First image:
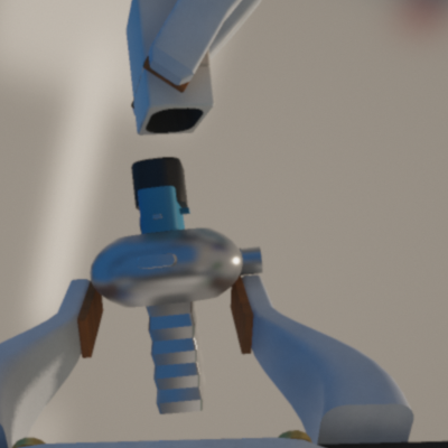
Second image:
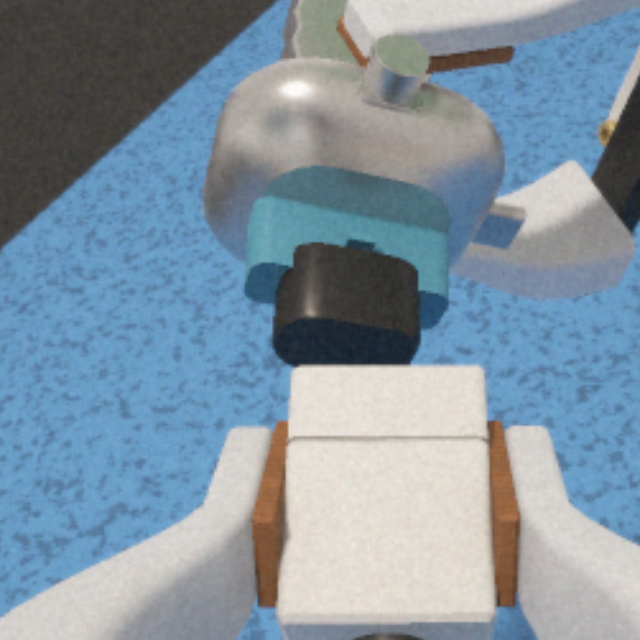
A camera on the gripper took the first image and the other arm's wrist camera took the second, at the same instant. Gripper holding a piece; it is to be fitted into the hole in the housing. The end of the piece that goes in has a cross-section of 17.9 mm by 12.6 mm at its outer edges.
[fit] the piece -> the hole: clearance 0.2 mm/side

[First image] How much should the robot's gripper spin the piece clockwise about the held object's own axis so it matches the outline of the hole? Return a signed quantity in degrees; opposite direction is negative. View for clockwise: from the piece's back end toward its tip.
+17.7
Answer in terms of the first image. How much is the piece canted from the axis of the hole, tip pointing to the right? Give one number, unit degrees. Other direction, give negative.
0.0
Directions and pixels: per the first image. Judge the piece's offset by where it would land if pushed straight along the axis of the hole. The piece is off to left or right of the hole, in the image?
Left
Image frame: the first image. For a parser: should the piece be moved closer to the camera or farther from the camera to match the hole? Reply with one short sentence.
It should be moved closer to the camera.
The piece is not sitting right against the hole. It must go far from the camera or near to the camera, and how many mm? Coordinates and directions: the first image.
Near to the camera, by 4 mm.
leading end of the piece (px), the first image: (158, 165)
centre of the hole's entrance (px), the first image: (173, 121)
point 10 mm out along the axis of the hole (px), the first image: (177, 161)
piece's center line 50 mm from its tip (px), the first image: (179, 358)
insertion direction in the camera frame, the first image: [-0.11, -0.99, 0.00]
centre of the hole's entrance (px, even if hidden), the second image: (389, 400)
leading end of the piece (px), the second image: (345, 349)
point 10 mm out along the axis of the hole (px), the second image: (389, 327)
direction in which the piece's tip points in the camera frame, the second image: [0.01, 0.86, -0.52]
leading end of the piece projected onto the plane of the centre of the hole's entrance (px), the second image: (343, 417)
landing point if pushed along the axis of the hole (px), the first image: (154, 129)
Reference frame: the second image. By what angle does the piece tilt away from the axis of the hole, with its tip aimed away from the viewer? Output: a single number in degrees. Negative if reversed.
0.0
